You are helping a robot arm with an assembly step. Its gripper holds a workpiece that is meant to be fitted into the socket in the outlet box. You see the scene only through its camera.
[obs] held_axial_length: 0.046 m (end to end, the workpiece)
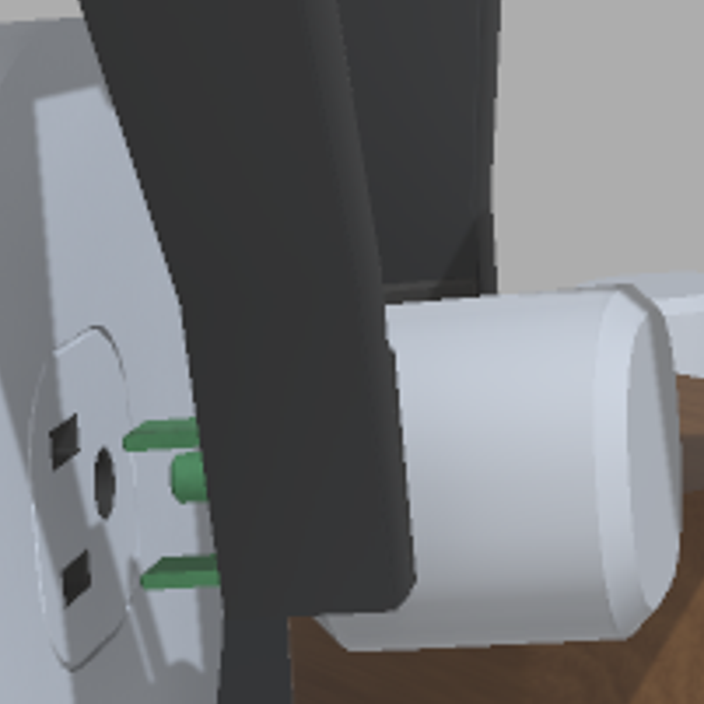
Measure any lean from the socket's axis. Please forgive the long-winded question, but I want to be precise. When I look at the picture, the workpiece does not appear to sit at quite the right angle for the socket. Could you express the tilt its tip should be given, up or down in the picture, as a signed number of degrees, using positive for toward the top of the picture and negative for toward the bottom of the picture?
+3°
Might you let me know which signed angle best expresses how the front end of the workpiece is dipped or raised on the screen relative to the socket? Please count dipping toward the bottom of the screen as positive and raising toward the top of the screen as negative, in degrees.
+3°
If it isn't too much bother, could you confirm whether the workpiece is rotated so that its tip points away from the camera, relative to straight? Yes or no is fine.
Yes
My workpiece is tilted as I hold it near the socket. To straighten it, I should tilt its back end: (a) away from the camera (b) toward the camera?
a
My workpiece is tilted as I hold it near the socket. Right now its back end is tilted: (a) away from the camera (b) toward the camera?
b
